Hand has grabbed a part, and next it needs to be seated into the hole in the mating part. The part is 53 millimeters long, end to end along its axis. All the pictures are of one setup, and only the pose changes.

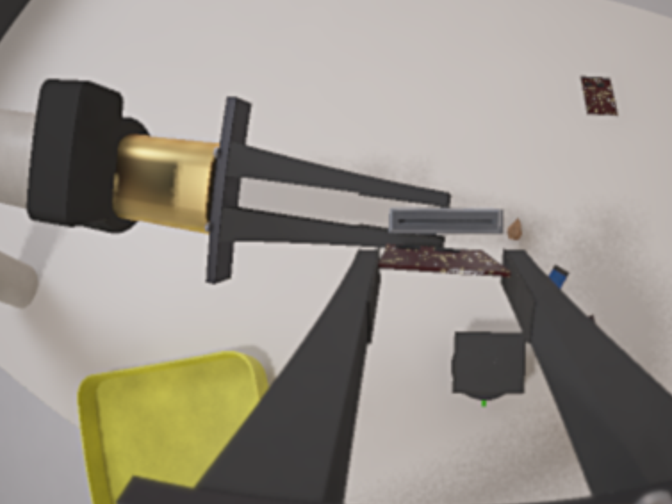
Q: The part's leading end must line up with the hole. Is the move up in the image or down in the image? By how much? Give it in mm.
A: 10.2 mm up

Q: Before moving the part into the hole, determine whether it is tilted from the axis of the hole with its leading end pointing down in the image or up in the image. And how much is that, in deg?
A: 0°

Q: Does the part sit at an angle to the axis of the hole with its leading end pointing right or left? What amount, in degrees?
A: 0°

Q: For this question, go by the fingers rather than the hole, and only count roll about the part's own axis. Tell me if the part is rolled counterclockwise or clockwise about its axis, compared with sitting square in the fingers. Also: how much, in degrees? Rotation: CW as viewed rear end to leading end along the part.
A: 4° clockwise

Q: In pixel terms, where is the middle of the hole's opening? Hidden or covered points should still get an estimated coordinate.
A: x=446, y=221

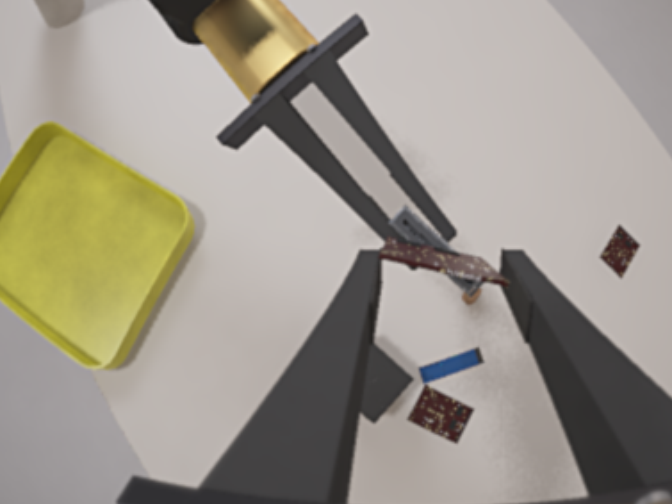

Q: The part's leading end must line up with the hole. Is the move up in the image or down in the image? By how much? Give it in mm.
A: 2.3 mm down

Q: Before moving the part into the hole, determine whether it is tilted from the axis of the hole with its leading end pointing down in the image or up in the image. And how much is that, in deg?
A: 0°

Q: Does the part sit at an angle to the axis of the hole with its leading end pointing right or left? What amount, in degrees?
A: 0°

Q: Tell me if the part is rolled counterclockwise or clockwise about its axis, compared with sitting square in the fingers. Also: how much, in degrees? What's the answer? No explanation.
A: 12° clockwise

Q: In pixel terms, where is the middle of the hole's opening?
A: x=438, y=252

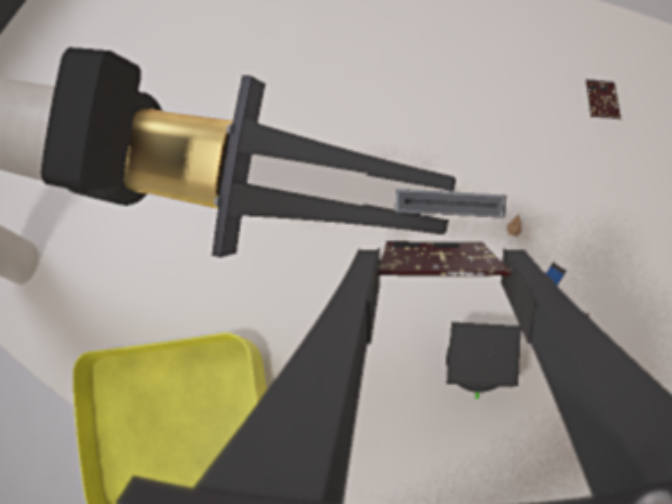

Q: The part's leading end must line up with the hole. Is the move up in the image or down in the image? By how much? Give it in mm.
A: 14.9 mm up

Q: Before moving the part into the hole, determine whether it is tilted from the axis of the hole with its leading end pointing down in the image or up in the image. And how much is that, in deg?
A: 3° up

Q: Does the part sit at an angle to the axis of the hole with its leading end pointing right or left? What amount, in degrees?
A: 0°

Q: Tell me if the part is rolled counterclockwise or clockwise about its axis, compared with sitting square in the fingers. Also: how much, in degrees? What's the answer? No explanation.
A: 0°

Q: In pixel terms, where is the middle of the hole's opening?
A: x=451, y=203

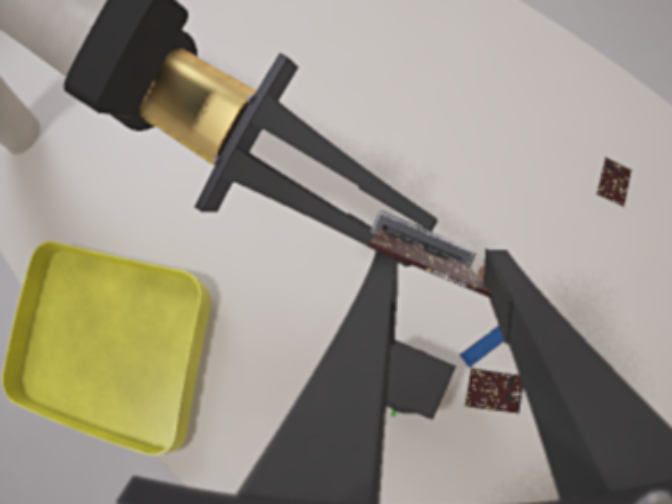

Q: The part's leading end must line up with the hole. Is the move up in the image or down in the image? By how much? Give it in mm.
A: 0.2 mm up

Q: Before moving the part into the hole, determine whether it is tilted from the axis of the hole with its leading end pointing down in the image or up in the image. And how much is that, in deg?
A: 0°

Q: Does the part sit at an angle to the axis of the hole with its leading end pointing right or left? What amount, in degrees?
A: 0°

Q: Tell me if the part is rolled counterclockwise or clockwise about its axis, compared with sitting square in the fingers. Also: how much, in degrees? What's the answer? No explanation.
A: 23° clockwise

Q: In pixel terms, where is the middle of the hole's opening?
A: x=423, y=243

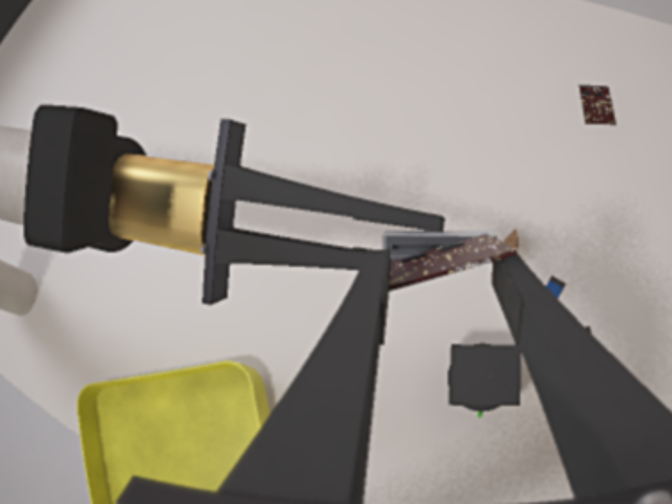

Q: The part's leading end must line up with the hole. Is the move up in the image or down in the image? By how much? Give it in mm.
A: 0.1 mm up

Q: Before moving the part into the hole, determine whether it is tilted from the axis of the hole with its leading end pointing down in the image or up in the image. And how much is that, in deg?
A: 0°

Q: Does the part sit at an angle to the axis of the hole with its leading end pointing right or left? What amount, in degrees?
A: 0°

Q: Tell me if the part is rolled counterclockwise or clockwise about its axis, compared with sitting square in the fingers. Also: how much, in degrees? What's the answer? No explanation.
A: 17° counterclockwise

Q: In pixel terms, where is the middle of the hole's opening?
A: x=439, y=247

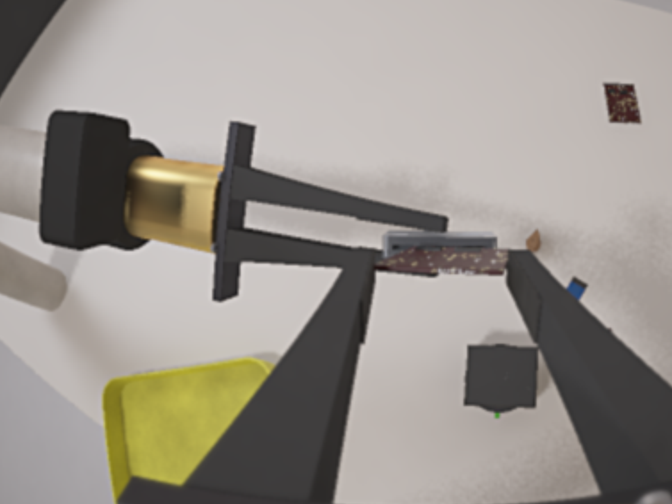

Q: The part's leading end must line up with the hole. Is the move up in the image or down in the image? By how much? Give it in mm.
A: 0.1 mm down

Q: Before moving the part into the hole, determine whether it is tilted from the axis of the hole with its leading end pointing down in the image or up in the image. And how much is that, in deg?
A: 0°

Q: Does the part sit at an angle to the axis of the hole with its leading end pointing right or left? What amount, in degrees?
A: 10° right

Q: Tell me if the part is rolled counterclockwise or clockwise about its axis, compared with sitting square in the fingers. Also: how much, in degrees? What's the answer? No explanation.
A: 0°

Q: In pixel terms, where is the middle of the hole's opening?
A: x=439, y=248

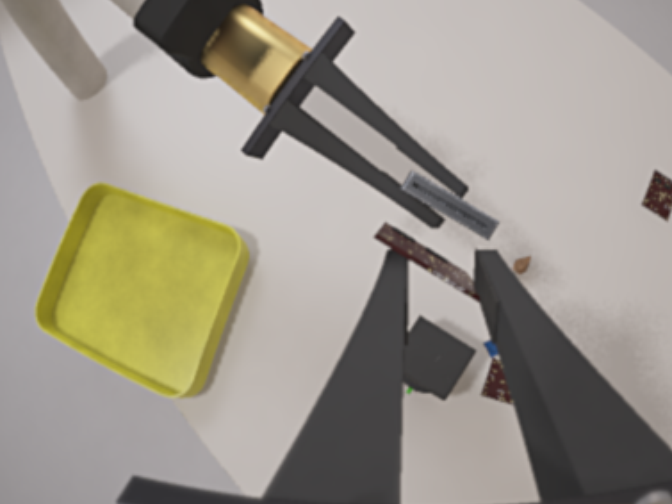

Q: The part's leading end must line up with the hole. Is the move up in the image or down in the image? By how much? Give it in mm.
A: 16.2 mm up

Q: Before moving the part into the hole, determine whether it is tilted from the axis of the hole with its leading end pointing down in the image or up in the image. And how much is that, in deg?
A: 0°

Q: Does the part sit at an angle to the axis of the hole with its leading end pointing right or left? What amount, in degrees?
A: 7° left

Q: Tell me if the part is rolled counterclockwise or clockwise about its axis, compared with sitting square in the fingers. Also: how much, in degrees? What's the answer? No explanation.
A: 32° clockwise

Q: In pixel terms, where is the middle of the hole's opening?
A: x=449, y=205

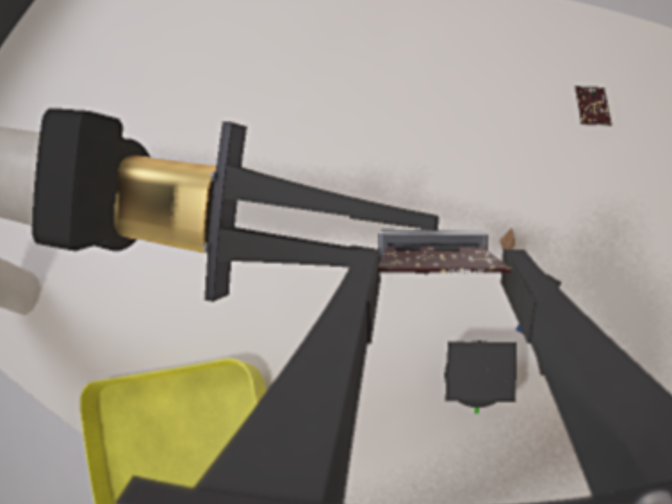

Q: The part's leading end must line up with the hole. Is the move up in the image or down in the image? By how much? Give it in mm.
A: 0.0 mm

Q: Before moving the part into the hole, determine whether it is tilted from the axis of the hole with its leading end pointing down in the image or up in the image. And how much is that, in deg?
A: 0°

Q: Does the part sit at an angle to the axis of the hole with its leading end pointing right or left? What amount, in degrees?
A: 0°

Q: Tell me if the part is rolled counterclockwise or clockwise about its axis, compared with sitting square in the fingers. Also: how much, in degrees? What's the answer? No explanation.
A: 0°

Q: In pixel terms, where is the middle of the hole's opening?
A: x=433, y=245
